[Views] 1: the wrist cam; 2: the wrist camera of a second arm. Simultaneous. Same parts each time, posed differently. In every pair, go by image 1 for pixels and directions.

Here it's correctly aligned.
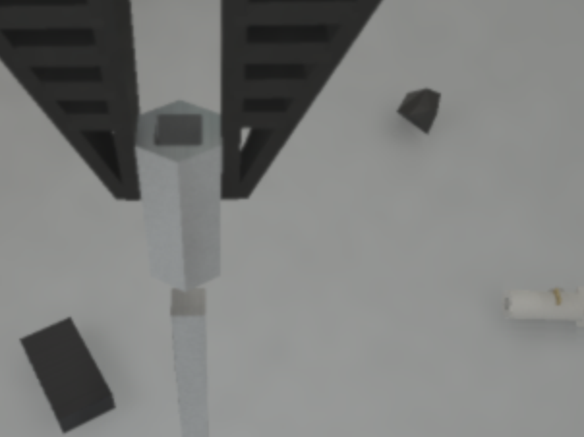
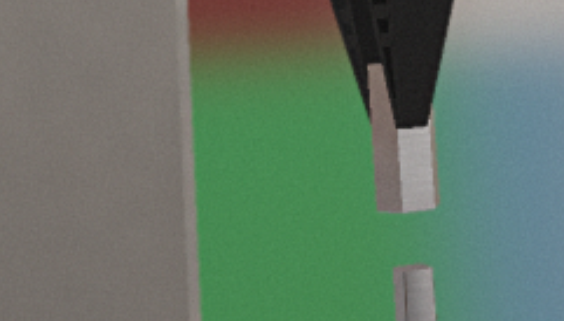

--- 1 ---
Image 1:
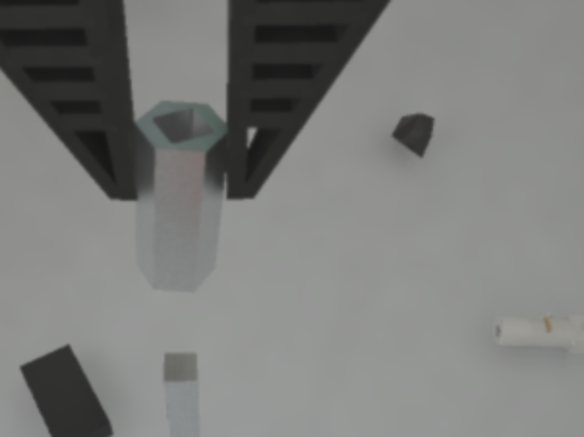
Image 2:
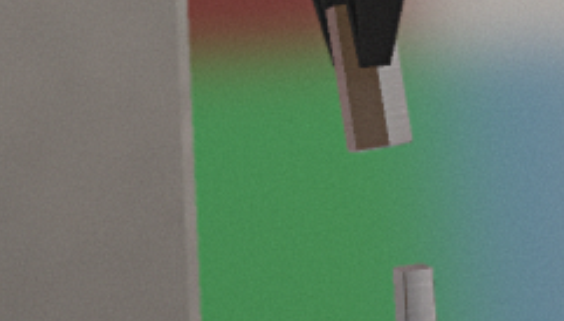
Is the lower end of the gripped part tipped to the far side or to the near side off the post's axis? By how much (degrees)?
near side, 4°
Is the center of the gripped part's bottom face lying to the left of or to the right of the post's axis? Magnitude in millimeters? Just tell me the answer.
right, 0.5 mm
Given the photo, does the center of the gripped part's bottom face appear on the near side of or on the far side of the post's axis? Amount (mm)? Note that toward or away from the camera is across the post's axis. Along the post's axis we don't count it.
far side, 5.1 mm

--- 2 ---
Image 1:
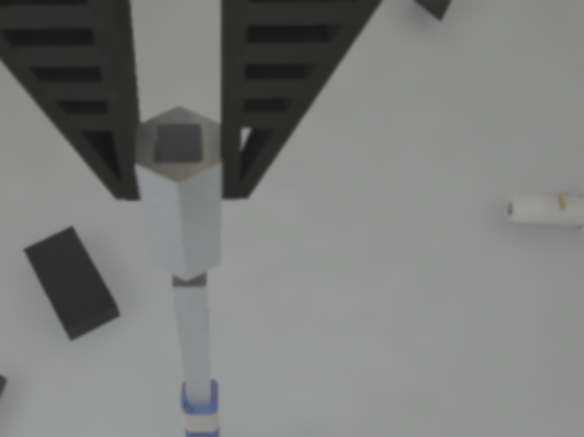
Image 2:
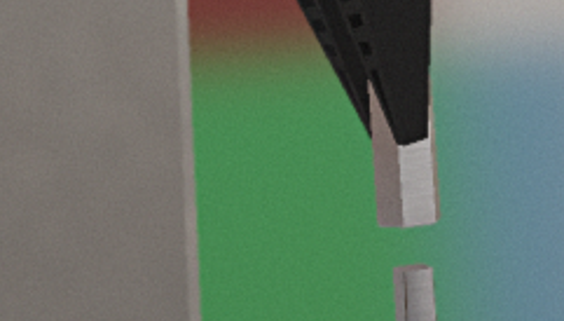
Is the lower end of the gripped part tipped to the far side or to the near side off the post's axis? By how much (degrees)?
0°
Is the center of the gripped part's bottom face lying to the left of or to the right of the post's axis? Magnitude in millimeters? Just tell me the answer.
0.0 mm
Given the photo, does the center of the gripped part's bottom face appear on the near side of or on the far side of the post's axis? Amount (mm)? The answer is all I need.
0.0 mm

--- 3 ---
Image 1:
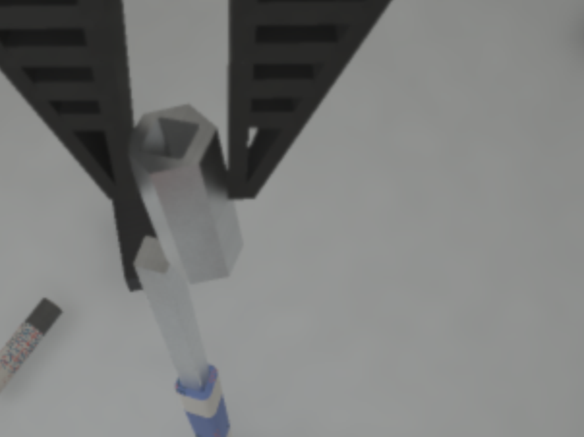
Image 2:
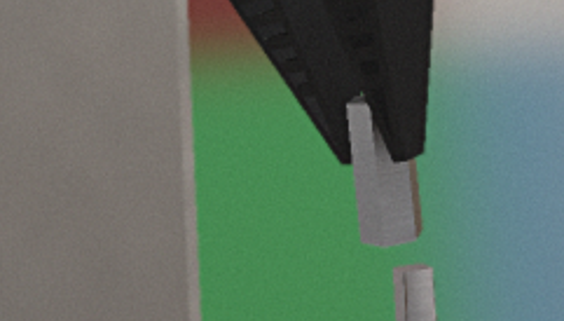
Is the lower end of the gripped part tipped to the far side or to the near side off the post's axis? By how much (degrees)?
near side, 8°
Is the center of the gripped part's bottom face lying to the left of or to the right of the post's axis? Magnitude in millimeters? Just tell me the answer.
right, 8.5 mm
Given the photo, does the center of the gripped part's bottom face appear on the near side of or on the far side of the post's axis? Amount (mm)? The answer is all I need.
near side, 4.8 mm

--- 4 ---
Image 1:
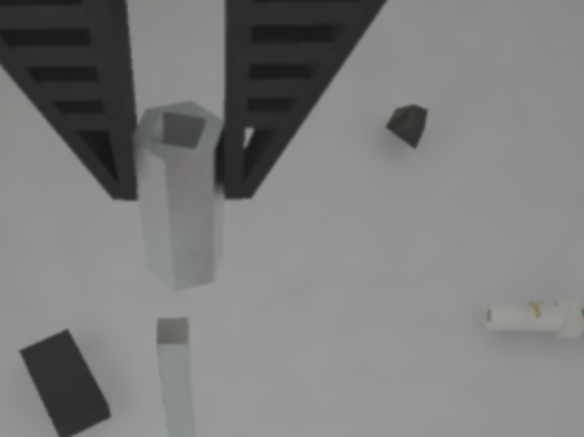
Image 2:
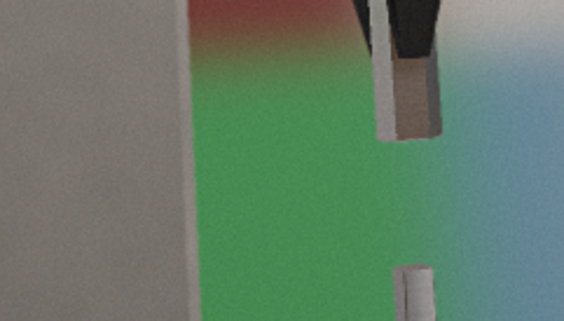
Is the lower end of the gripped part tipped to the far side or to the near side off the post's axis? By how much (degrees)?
0°
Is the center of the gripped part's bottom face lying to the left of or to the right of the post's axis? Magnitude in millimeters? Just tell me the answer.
right, 3.3 mm
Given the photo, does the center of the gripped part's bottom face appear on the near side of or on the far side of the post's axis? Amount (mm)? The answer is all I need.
near side, 2.9 mm

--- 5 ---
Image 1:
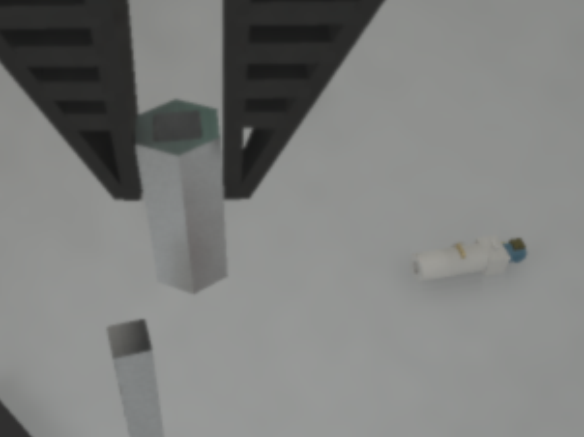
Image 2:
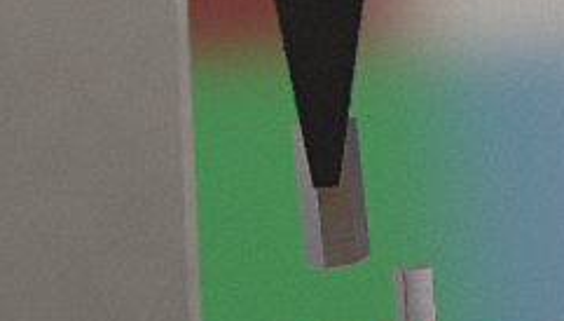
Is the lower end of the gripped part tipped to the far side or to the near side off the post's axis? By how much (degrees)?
near side, 3°
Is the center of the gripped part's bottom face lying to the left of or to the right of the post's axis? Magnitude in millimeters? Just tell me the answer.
right, 11.4 mm
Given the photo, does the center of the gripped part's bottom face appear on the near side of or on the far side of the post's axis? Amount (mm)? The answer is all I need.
far side, 12.8 mm
